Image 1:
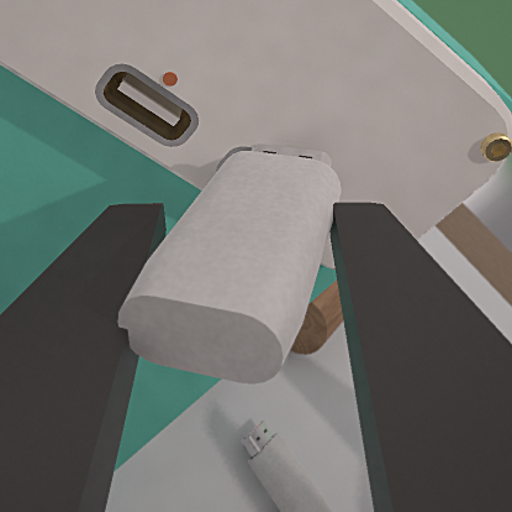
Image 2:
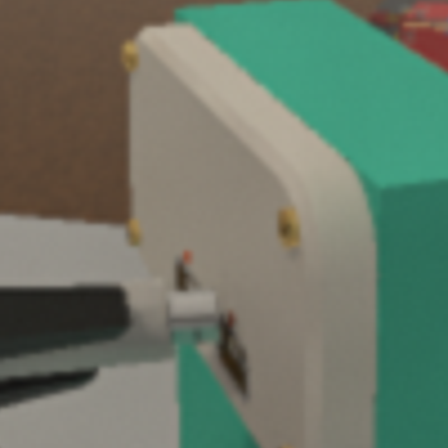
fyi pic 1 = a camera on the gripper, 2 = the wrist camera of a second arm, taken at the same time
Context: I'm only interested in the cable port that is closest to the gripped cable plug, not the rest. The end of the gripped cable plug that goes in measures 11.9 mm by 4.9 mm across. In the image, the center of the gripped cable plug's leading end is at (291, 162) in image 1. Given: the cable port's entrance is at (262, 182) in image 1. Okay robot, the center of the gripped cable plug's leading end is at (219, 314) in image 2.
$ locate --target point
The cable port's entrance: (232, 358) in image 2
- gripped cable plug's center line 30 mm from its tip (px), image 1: (224, 289)
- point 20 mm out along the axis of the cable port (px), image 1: (262, 274)
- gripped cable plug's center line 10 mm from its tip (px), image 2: (142, 322)
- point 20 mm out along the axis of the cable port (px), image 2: (81, 382)
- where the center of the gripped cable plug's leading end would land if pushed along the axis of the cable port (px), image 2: (233, 312)
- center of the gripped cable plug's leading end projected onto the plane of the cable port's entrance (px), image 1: (290, 155)
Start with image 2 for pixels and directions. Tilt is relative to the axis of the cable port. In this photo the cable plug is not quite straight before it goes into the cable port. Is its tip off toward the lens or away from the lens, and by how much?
Toward the lens, 17°
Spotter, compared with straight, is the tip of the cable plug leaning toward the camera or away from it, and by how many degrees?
Toward the camera, 17°
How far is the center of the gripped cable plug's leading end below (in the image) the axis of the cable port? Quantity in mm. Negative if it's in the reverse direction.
-6
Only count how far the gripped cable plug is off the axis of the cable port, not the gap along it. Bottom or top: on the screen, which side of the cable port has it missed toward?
top
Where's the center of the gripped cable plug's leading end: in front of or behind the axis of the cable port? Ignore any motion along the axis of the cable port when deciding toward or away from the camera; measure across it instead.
in front
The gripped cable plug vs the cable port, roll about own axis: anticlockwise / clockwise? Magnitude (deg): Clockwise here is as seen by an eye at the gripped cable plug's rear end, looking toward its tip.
anticlockwise, 39 deg
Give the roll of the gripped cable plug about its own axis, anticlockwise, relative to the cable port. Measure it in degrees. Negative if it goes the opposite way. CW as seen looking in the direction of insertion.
39
